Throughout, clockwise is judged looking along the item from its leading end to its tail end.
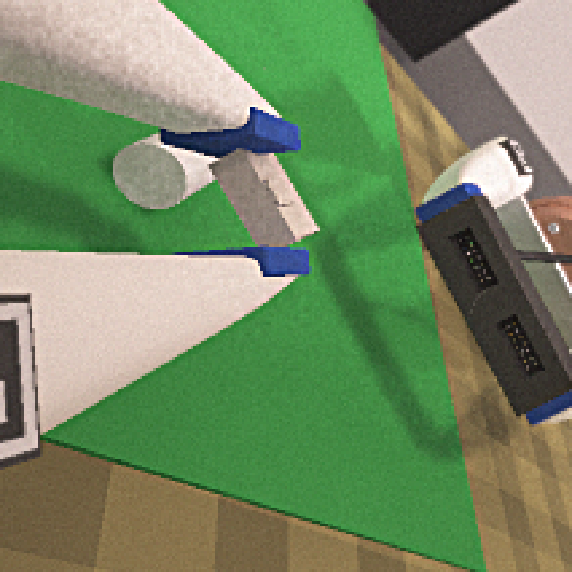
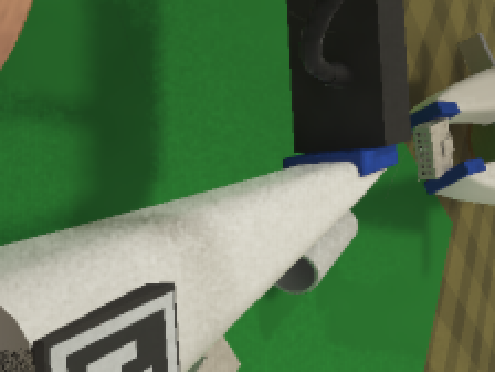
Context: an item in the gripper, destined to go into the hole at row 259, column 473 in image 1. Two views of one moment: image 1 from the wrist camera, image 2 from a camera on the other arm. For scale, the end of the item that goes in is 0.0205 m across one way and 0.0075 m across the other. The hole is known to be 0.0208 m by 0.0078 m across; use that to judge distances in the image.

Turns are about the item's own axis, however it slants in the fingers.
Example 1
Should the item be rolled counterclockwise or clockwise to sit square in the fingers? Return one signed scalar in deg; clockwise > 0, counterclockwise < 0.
-23.1
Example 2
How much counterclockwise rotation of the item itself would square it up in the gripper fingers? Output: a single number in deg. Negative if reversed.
23.1
